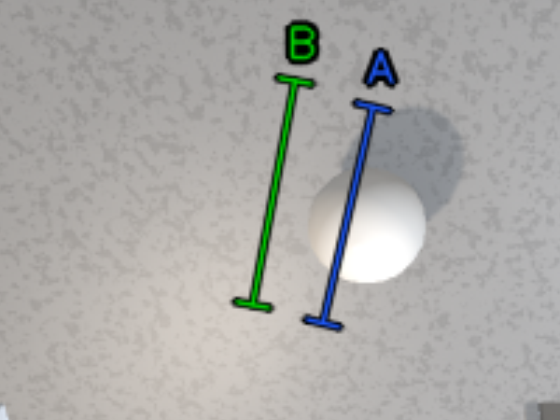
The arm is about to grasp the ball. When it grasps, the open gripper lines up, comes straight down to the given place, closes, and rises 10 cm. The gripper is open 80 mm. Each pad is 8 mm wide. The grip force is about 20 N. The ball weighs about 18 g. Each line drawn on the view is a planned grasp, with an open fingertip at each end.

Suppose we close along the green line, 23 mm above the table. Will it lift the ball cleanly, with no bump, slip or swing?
No
